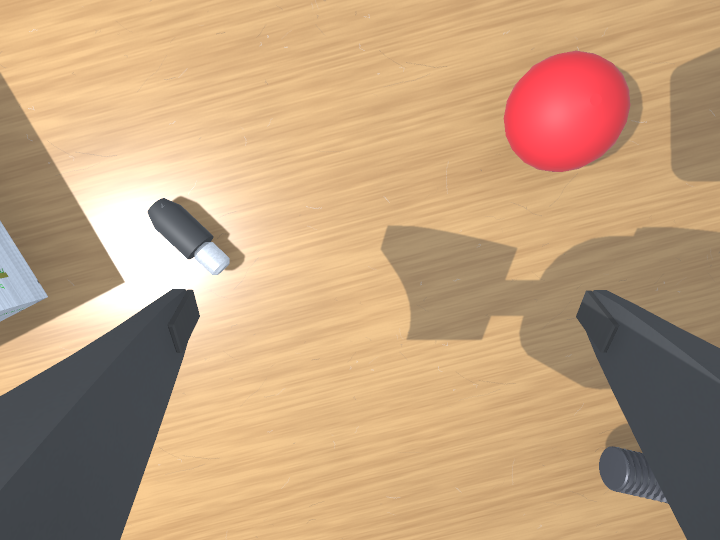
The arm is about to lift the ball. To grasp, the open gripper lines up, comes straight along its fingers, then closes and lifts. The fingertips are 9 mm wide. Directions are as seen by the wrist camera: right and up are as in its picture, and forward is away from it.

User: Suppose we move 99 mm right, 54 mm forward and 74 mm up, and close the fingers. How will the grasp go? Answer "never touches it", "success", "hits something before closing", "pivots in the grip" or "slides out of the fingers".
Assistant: success

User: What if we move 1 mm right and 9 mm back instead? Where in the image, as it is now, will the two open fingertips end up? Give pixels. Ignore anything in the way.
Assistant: (186, 305) and (603, 306)

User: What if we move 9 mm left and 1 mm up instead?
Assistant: (161, 300) and (545, 301)
